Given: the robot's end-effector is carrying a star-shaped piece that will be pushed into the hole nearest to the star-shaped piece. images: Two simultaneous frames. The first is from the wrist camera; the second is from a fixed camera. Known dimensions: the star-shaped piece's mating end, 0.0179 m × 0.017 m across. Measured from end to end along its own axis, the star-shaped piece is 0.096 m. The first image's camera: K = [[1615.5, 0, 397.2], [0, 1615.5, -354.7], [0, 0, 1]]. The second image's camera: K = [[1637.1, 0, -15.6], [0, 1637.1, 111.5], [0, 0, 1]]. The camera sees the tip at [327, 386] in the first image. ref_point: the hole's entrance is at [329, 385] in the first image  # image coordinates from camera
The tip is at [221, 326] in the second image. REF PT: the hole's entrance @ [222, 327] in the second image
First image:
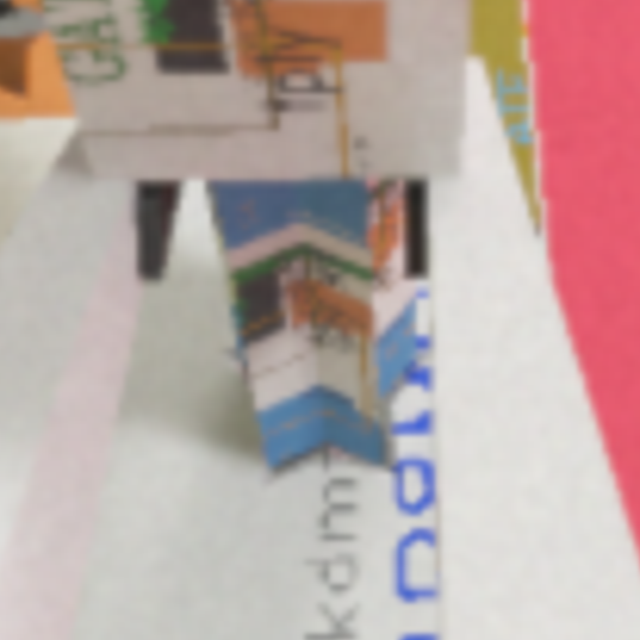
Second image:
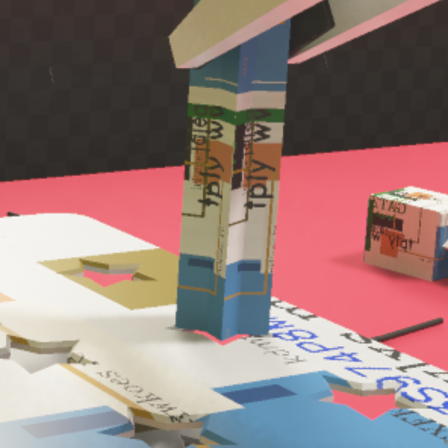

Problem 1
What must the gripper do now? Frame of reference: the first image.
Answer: It's lined up and straight, so guide it straight in.
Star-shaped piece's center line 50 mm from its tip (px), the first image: [300, 142]
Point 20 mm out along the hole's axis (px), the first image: [320, 301]
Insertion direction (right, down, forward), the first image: [0.01, 0.71, 0.71]
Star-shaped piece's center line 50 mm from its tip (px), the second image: [238, 72]
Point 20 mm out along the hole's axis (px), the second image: [228, 227]
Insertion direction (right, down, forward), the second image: [-0.04, 0.98, 0.18]
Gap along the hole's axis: 0.1 mm
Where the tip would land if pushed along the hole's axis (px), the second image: [221, 327]
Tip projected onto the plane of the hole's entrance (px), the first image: [327, 387]
